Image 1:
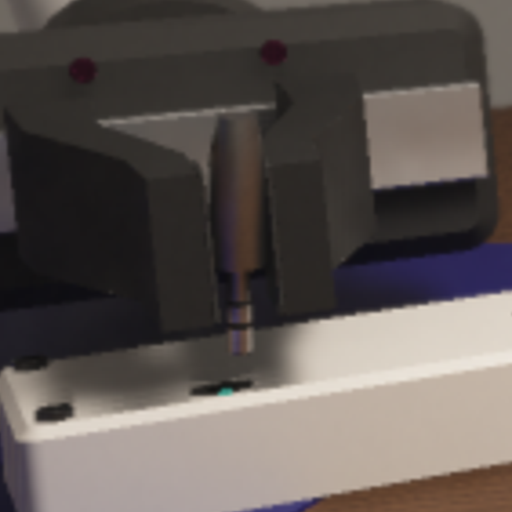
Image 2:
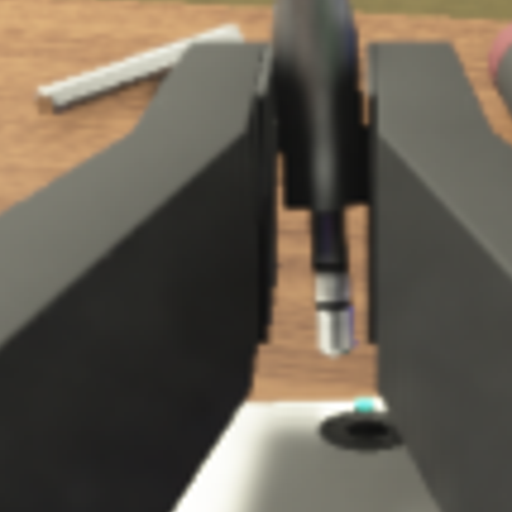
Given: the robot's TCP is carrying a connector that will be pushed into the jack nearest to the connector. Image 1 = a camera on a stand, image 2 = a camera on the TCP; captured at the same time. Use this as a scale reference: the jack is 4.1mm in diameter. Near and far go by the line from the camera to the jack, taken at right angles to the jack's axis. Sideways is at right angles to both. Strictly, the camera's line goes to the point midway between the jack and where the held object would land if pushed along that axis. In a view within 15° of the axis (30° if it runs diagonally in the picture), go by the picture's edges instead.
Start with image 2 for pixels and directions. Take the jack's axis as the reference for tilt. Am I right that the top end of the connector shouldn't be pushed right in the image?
No
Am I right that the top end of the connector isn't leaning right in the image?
Yes
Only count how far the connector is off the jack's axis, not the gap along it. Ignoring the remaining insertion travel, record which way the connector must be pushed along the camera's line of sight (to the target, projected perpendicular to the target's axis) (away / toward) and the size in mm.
Toward, 4.5 mm
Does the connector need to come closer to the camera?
Yes.
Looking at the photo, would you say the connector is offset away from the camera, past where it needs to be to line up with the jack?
Yes
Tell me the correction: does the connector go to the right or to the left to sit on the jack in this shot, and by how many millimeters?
To the right, 2.8 millimeters
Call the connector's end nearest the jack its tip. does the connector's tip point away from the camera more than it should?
no
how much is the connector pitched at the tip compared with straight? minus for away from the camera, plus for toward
+9°
